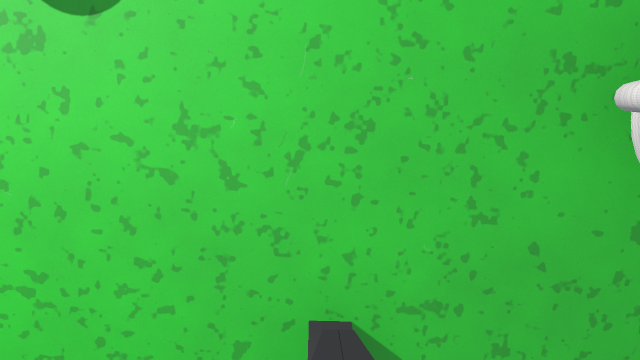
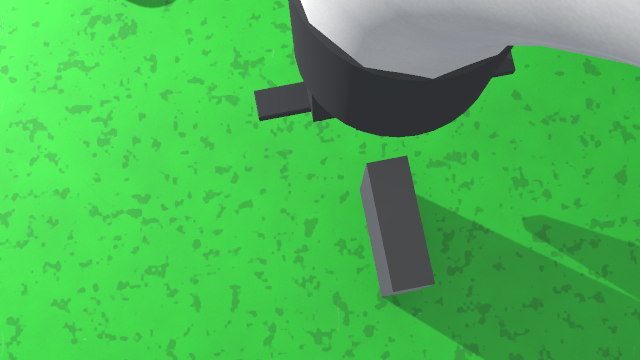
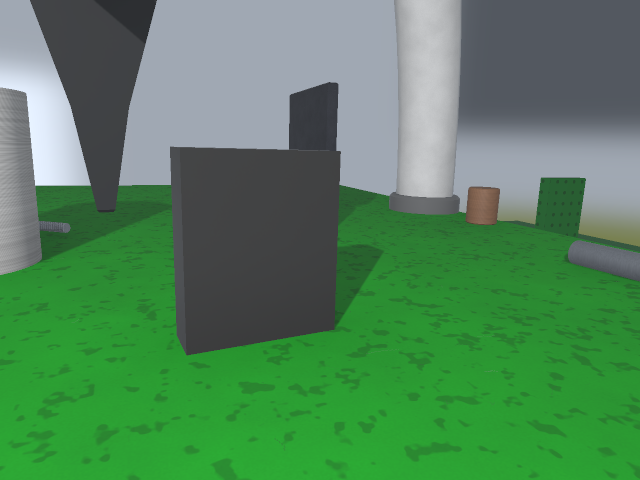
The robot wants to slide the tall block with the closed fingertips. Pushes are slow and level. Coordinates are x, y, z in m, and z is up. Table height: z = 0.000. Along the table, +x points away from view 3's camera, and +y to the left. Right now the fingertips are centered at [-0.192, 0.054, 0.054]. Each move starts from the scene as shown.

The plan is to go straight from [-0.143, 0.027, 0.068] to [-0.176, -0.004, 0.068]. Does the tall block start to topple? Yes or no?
Yes

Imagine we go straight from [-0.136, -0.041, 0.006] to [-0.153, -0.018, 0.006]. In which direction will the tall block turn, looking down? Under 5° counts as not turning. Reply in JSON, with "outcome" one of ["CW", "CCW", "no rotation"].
{"outcome": "no rotation"}

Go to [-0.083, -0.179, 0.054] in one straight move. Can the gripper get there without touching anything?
No

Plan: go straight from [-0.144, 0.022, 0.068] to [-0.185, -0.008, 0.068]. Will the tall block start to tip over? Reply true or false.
true
